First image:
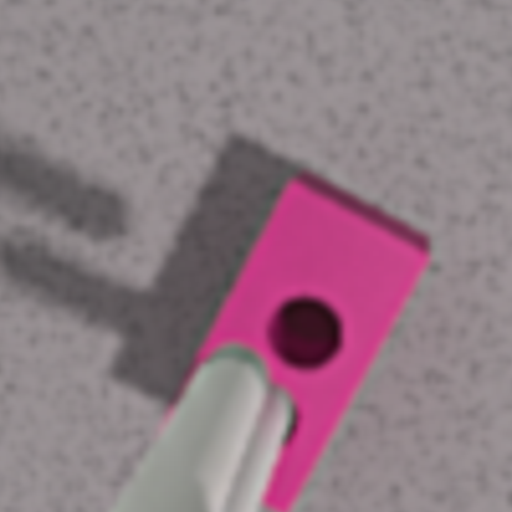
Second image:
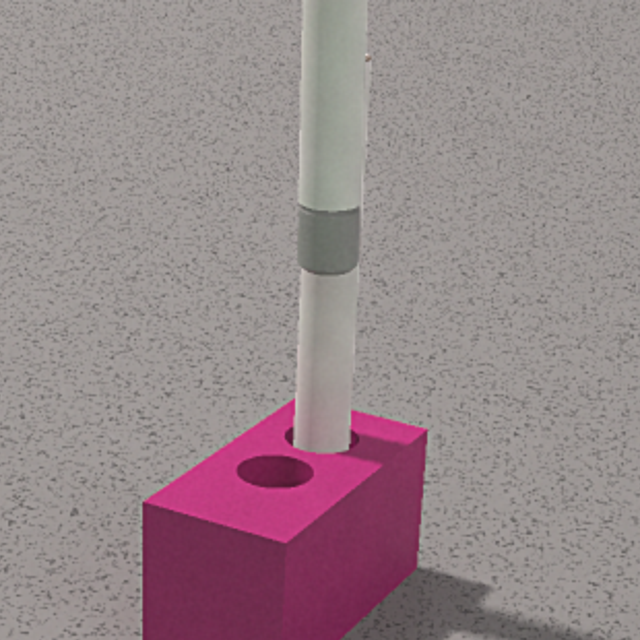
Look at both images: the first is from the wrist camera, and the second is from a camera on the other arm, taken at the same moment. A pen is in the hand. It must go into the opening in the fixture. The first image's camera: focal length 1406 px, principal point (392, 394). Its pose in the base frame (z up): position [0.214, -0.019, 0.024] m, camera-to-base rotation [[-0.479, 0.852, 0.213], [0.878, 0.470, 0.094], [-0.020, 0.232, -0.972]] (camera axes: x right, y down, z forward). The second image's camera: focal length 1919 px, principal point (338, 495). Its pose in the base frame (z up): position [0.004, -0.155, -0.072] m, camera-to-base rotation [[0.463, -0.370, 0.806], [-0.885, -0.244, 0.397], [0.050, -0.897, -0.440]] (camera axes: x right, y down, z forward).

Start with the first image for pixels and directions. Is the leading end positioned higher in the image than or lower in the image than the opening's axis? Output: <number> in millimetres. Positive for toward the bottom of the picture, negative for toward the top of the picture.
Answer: -1

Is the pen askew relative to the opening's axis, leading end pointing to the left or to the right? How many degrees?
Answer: 1.2° left

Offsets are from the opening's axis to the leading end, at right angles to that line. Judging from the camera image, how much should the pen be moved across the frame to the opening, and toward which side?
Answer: 7 mm toward the right

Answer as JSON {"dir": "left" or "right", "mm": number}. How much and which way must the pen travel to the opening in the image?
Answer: {"dir": "right", "mm": 7}

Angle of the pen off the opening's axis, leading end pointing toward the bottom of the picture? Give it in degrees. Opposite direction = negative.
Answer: 0.0
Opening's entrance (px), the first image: (305, 333)
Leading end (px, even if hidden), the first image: (235, 375)
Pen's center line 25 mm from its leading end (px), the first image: (214, 418)
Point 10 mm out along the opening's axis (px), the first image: (300, 345)
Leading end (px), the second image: (327, 267)
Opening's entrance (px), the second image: (275, 471)
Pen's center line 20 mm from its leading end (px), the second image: (331, 146)
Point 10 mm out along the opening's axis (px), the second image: (277, 417)
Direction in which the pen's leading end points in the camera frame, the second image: [-0.03, 0.90, 0.44]
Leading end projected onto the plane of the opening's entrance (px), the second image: (317, 475)
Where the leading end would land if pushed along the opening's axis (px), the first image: (263, 327)
